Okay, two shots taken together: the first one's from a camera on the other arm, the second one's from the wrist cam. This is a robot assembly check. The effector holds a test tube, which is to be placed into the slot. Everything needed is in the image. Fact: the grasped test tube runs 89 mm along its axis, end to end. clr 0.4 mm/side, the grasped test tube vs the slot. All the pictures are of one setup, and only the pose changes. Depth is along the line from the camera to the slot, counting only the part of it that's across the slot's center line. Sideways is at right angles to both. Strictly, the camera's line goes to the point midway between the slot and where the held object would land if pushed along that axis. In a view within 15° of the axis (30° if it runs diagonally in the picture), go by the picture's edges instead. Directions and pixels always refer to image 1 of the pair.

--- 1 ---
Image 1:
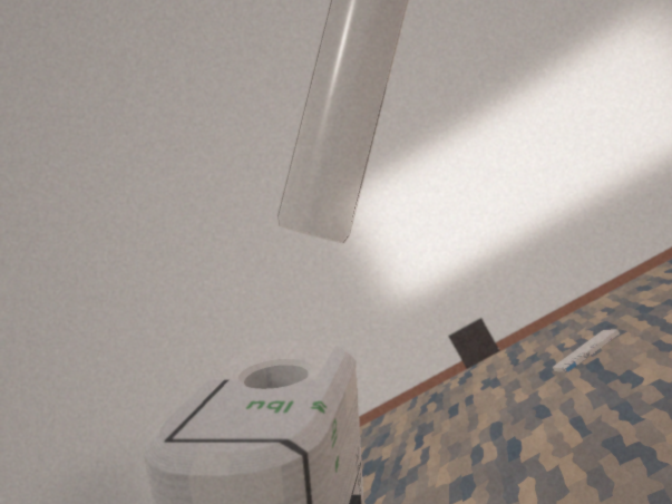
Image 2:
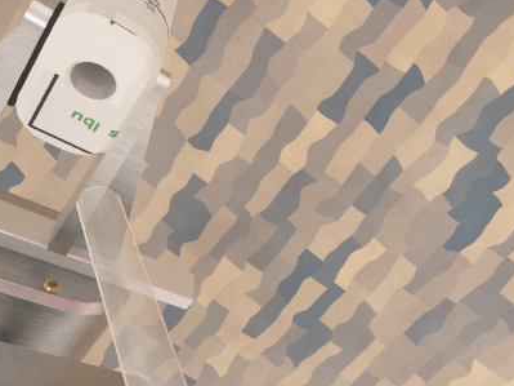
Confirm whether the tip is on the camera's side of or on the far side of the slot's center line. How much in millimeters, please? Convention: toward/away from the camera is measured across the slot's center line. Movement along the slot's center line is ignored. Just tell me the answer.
13.2 mm to the camera's side
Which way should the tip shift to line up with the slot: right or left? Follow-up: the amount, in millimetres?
5.9 mm left
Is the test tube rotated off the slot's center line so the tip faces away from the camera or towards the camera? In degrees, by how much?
10° towards
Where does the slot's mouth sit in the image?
(276,372)
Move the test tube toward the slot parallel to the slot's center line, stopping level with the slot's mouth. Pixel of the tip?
(325,408)

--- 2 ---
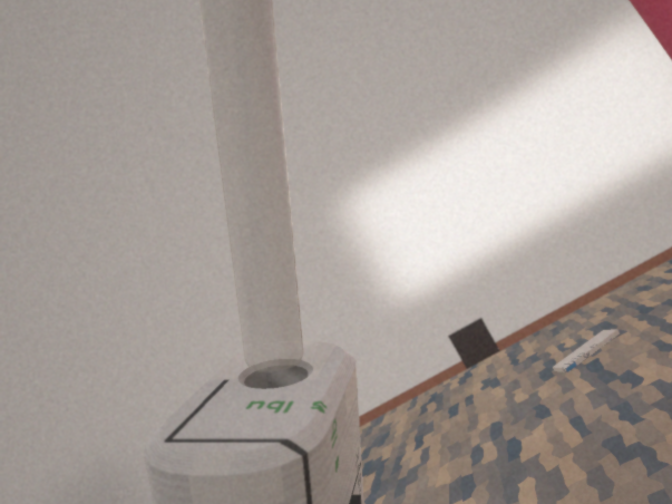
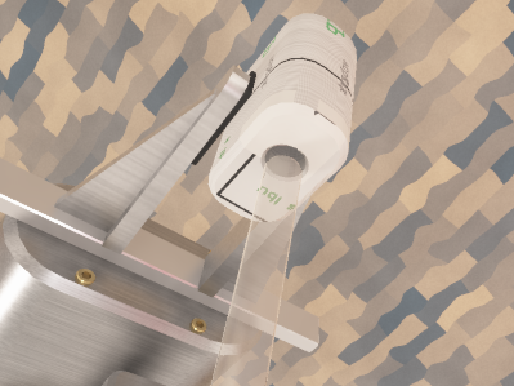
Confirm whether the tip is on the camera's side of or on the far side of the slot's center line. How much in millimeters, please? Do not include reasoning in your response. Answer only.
0.0 mm
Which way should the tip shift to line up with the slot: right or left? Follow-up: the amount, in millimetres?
0.0 mm
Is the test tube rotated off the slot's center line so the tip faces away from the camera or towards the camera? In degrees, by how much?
0°
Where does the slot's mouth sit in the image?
(276,372)
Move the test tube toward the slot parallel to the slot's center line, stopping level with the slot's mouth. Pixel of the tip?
(276,372)

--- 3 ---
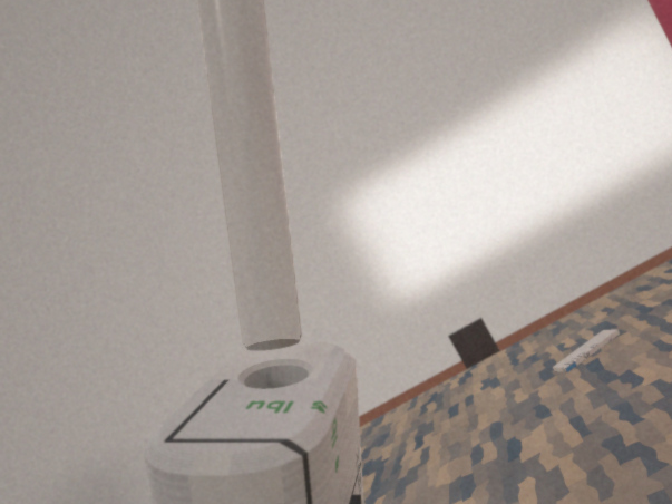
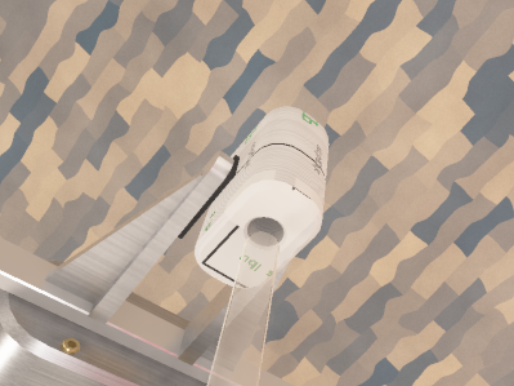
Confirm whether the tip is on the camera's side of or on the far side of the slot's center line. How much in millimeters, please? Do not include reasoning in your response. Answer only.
0.1 mm to the camera's side
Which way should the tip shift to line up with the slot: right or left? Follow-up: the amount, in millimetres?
0.0 mm
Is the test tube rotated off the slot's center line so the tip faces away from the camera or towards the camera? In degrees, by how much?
9° towards
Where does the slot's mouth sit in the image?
(276,372)
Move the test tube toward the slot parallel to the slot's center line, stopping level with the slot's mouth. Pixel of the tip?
(276,373)
